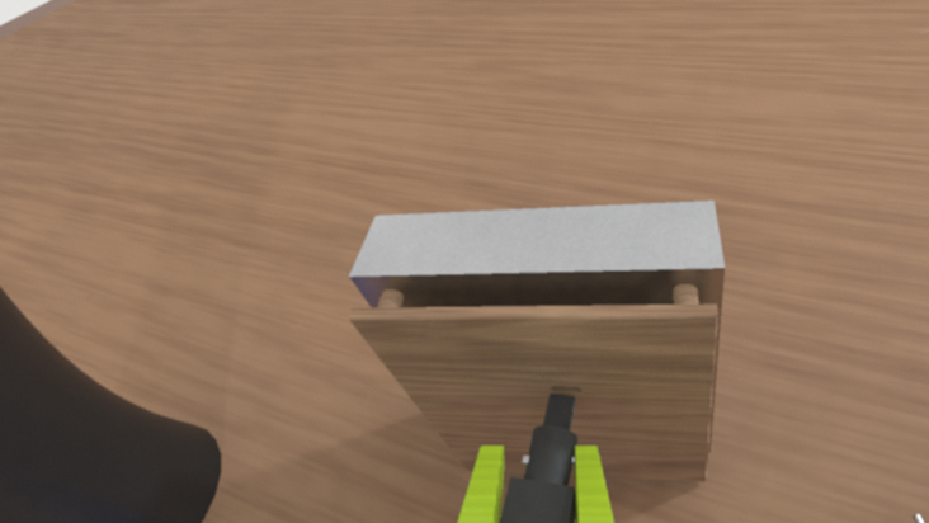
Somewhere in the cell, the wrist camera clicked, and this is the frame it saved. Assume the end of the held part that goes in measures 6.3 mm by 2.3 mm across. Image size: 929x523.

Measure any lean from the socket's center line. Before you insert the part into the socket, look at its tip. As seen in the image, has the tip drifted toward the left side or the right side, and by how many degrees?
The right side, 6 degrees

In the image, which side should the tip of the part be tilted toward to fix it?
Left

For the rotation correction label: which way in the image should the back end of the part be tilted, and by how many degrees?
Right, 6°

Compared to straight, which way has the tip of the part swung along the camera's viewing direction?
Away from the camera

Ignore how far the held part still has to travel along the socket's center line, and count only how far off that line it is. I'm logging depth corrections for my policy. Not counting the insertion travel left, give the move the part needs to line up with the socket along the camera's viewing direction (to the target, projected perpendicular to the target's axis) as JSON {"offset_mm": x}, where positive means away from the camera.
{"offset_mm": -3}

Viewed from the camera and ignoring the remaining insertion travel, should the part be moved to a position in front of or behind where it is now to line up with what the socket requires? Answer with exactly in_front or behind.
in_front

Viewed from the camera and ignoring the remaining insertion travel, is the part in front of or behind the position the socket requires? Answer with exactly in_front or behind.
behind
